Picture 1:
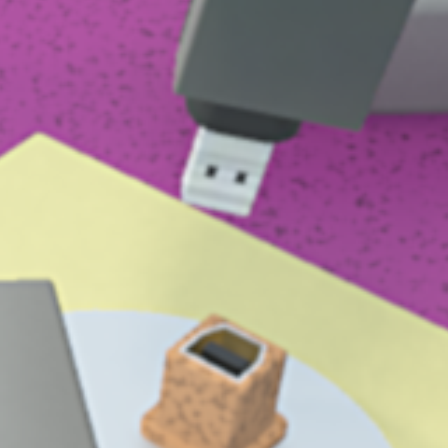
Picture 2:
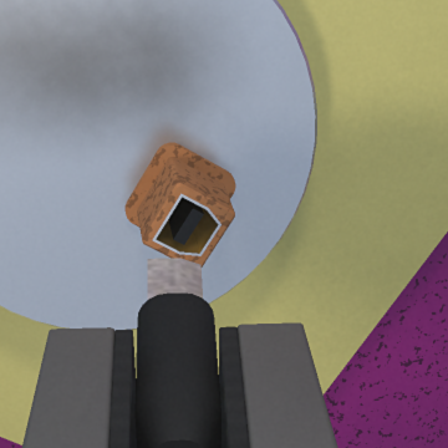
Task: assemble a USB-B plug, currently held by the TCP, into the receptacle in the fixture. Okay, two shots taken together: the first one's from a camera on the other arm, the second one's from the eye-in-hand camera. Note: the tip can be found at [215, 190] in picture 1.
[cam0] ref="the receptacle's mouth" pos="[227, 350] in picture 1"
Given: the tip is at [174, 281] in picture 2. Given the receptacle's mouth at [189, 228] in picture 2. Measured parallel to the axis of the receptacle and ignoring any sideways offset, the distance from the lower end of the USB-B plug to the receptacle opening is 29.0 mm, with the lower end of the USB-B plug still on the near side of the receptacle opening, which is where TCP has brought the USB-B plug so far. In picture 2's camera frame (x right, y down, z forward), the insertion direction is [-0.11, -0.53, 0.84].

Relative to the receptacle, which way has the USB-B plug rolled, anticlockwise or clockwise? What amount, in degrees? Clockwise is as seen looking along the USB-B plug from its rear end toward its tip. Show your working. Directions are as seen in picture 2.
Across its tip, its midline runs from [148, 281] to [201, 280]
Matched to the receptacle, that would run from [152, 270] to [197, 292]
So it's rolled about 32° anticlockwise
Answer: Anticlockwise, 32°
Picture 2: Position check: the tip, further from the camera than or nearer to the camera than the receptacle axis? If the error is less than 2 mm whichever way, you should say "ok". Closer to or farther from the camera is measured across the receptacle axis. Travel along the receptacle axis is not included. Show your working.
Picture 2: tip at [174, 281], receptacle at [189, 228]
Picture 1: tip at [215, 190], receptacle at [227, 350]
Let g be the gap along the axis, d the offset away from picture 2's camera, and s the offset to the right in picture 2
s ≈ -4.1 mm
In picture 2 it looks 6.4 mm out along the axis: 0.42 g + 0.91 d + 0.03 s = 6.4
In picture 1 it looks 18.8 mm out along the axis: 0.77 g + 0.18 d + 0.61 s = 18.8
Solving: g = 29.1 mm, d = -6.3 mm
Answer: Nearer
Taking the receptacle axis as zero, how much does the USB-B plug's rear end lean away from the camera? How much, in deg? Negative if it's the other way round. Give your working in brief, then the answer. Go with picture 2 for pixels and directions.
If it were straight, the USB-B plug would be seen about 27° from end-on
It's seen about 34° from end-on
Its rear end leans 34 - 27 = 7° further from the camera, so its tip points nearer to the camera
Answer: 7
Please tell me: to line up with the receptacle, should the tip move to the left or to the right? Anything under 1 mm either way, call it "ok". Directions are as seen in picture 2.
Right
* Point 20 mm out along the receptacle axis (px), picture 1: [248, 229]
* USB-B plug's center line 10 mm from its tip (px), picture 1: [237, 127]
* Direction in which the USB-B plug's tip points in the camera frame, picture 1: [-0.12, 0.67, 0.73]
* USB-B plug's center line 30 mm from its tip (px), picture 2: [178, 425]
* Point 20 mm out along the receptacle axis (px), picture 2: [204, 282]
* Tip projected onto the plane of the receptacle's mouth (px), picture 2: [156, 201]
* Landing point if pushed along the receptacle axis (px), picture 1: [186, 371]
